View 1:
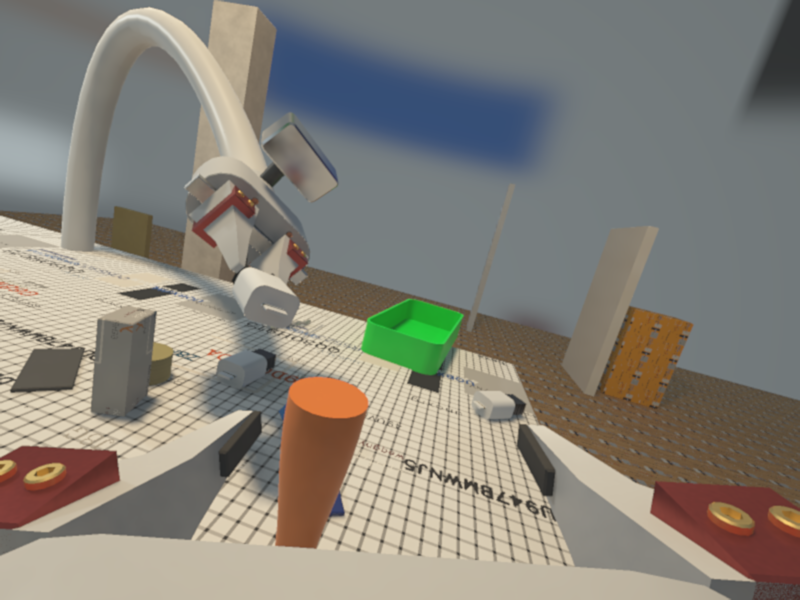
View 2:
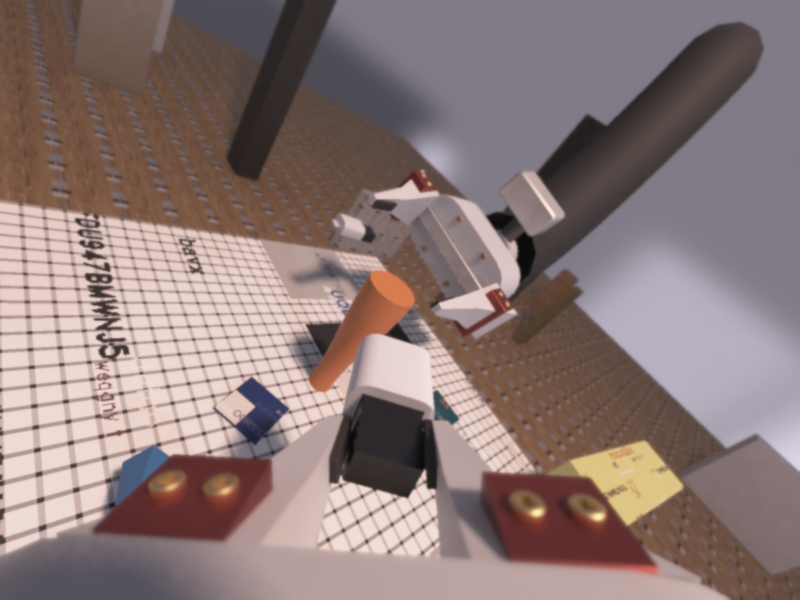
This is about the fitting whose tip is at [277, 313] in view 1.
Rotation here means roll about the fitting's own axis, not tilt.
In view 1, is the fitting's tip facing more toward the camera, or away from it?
toward

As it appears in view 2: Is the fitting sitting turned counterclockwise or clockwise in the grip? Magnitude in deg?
clockwise, 18 degrees
